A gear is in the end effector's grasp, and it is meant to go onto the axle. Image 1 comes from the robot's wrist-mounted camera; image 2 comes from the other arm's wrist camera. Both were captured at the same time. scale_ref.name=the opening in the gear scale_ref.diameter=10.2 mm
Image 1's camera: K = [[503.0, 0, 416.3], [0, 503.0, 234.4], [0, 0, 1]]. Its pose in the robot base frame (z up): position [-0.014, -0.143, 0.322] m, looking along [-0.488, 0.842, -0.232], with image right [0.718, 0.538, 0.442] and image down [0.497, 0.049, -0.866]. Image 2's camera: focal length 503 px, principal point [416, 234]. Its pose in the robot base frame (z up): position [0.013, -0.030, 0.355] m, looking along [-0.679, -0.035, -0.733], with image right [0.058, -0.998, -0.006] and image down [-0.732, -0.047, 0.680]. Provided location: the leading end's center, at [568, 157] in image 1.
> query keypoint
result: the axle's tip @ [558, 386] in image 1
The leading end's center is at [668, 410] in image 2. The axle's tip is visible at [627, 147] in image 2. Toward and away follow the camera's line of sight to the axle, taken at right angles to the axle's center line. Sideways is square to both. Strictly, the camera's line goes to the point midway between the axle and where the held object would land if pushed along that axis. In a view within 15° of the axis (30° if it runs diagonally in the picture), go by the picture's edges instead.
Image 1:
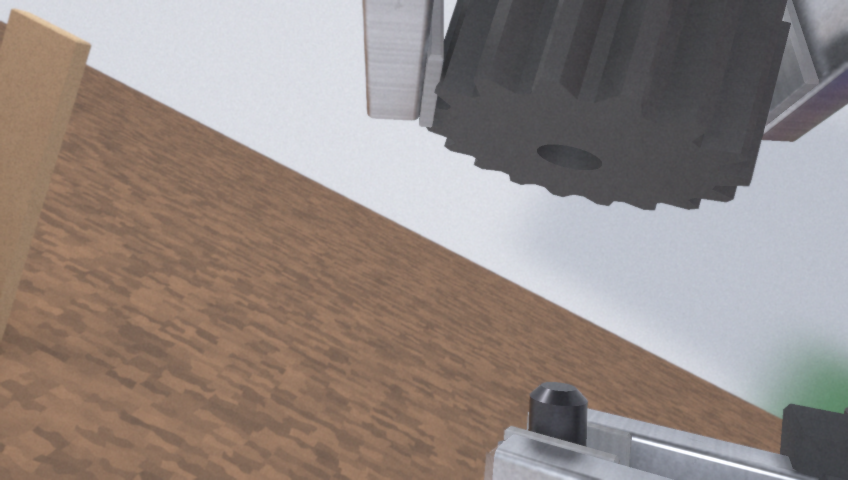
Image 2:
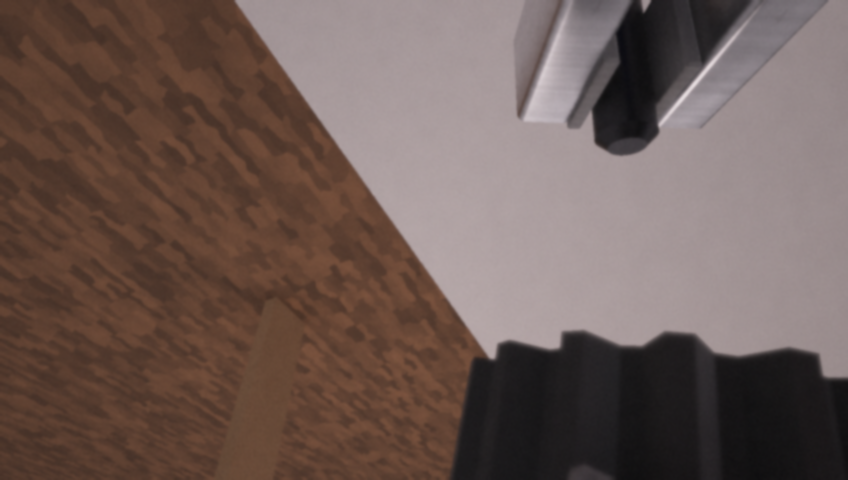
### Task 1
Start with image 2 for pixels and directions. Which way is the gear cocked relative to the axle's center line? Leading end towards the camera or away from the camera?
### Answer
Away

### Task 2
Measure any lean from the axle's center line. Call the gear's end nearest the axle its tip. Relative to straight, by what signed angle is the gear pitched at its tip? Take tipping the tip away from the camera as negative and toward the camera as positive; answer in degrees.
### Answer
-15°

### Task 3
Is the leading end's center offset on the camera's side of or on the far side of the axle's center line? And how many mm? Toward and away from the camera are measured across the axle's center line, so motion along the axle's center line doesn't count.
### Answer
Camera's side, 0.2 mm

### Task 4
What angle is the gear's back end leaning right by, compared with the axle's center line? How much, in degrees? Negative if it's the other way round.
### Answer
-6

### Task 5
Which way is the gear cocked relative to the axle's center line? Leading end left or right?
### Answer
Right
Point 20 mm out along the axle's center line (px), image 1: [562, 259]
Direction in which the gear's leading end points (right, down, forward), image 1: [-0.31, 0.95, -0.10]
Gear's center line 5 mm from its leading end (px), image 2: [668, 453]
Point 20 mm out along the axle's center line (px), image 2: [642, 281]
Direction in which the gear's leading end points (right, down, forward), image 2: [0.23, -0.84, 0.48]
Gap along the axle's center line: 36.1 mm
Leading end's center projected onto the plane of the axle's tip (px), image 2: [637, 144]
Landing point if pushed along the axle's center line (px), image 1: [561, 388]
